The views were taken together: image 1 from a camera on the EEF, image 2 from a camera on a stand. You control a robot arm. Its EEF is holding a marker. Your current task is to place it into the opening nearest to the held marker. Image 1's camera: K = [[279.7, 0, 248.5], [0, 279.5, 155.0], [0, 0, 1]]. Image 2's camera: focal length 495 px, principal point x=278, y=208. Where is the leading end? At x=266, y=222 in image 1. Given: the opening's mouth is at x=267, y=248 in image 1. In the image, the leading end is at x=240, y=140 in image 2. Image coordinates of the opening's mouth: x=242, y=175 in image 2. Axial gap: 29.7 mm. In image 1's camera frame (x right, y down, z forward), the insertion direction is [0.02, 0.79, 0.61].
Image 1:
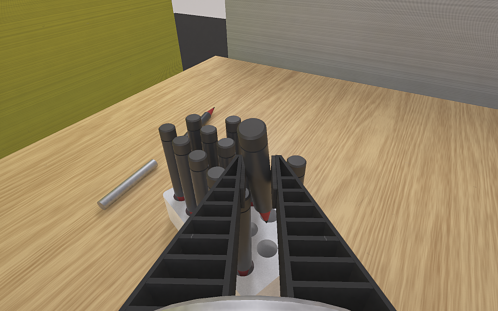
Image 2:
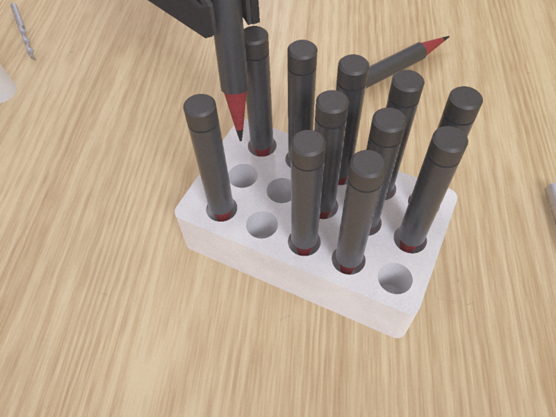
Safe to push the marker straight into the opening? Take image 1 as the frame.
Not yet. Tilt the marker's back end 4 degrees right and 16 degrees away from the camera, pivoting on its leading end. Then slide it straight in.
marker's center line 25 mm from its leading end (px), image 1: x=263, y=206
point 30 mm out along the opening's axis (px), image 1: x=268, y=223
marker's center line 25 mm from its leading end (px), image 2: x=235, y=95
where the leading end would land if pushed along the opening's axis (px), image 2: x=245, y=176
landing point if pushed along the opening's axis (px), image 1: x=265, y=246

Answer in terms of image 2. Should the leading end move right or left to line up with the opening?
left

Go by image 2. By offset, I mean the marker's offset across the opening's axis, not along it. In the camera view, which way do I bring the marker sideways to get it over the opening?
To the left
